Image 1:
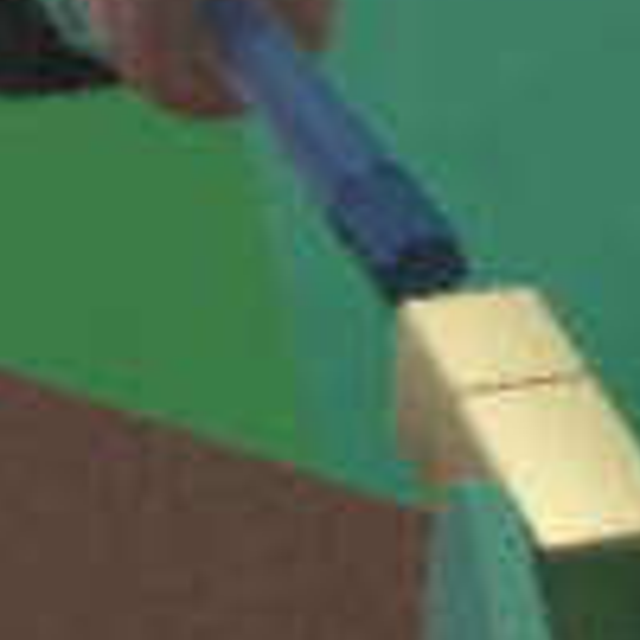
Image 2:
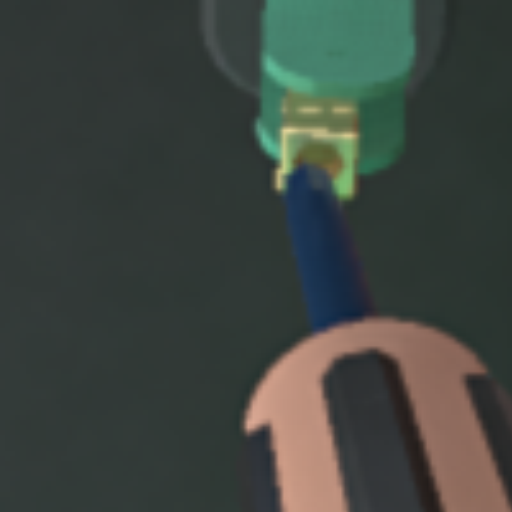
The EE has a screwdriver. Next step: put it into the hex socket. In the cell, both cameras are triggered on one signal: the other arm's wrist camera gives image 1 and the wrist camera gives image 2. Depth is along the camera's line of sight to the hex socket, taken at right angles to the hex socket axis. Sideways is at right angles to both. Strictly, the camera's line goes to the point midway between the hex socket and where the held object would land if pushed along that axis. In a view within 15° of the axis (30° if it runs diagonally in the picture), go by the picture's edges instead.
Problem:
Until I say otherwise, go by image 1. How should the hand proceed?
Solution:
Swing the screwdriver's rear end 3° to the right and 6° toward the viewer, pivoting on its tip. Turn it 20° anticlockwise, as seen from its rear end. Move the screwdriver 0.8 mm to the left and 1.1 mm away from the viewer. Then push it straight in.
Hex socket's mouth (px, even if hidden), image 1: [460, 357]
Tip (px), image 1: [424, 272]
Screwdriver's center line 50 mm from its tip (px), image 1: [246, 42]
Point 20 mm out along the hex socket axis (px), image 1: [367, 201]
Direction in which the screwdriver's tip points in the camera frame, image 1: [0.21, 0.54, -0.81]
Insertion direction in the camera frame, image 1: [0.22, 0.64, -0.74]
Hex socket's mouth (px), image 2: [318, 164]
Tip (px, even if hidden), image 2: [307, 185]
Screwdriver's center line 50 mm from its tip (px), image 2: [360, 379]
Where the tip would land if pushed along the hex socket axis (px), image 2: [308, 164]
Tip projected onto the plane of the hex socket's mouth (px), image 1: [464, 339]
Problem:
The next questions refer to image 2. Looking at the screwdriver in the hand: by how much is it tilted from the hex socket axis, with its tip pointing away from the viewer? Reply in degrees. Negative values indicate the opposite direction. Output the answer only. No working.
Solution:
-1
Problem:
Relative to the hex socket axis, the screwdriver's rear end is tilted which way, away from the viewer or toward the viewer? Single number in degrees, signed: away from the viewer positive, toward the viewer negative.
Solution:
1
